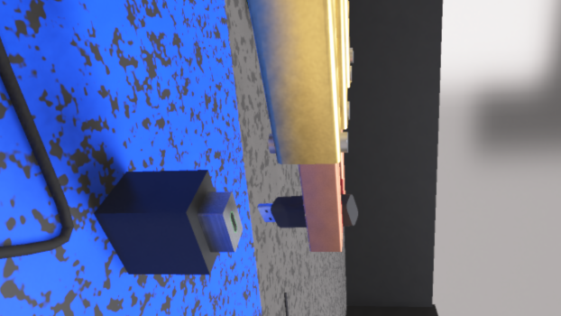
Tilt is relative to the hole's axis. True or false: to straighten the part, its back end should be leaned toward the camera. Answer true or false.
false
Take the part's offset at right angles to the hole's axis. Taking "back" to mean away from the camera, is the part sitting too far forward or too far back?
too far back
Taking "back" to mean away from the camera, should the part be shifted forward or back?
forward
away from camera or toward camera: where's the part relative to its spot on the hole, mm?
away from camera, 3.3 mm
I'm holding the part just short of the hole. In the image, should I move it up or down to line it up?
down
